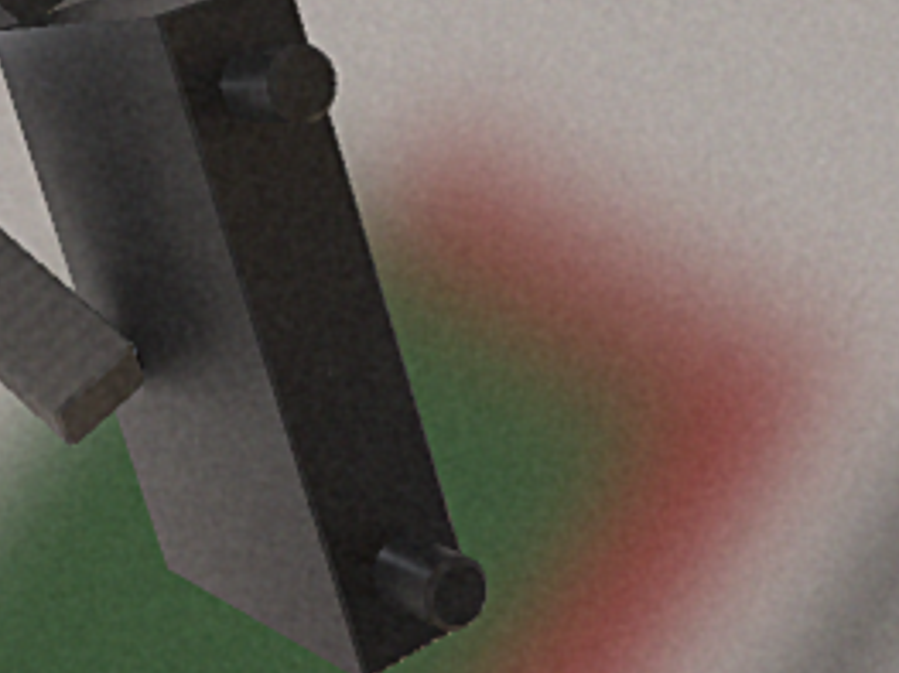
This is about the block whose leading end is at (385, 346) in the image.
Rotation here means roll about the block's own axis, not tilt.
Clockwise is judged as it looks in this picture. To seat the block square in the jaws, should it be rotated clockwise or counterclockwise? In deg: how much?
Counterclockwise, 19 deg

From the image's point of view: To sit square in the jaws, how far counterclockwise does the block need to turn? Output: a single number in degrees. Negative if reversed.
19

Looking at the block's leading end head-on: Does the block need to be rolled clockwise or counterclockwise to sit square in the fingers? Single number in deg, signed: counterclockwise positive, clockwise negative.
19

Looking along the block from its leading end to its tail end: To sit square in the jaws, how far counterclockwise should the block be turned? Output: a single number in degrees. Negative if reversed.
19
